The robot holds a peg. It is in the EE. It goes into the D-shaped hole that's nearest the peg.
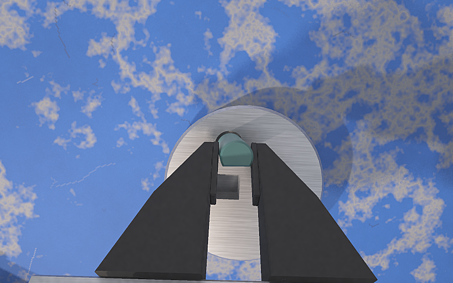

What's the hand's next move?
Tilt the peg's rear end 2° to the left, pivoting on its tip. Then slide it straight in.
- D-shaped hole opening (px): (229, 145)
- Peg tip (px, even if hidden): (229, 145)
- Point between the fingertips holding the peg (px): (234, 147)
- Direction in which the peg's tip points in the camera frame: [-0.07, -0.12, 0.99]

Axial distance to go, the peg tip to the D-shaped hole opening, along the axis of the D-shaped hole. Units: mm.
Unclear when looking along the axis: roughly 0 to 13 mm. A side view would help.
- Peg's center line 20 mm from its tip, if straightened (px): (232, 152)
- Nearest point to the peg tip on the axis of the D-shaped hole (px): (229, 145)
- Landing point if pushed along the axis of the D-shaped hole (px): (229, 145)
